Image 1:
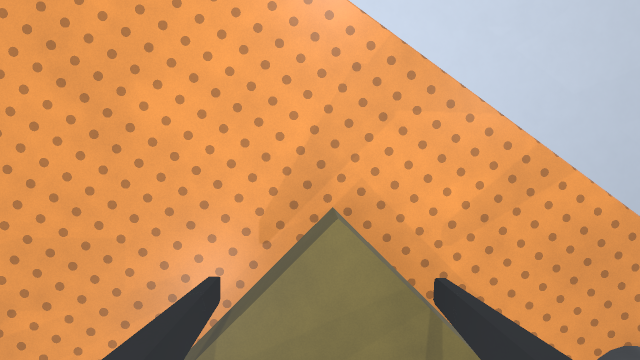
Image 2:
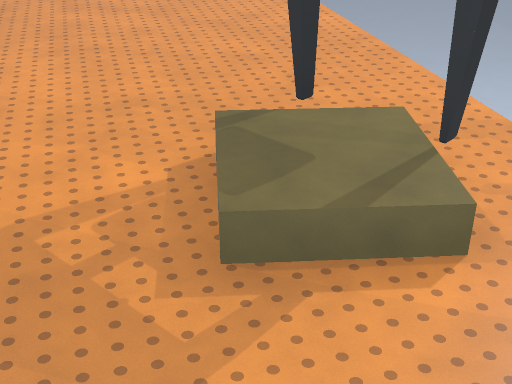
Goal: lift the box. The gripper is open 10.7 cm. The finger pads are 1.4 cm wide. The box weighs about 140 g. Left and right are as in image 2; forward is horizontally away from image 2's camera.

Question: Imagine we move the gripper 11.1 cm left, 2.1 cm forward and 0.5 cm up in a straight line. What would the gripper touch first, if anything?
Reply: Nothing
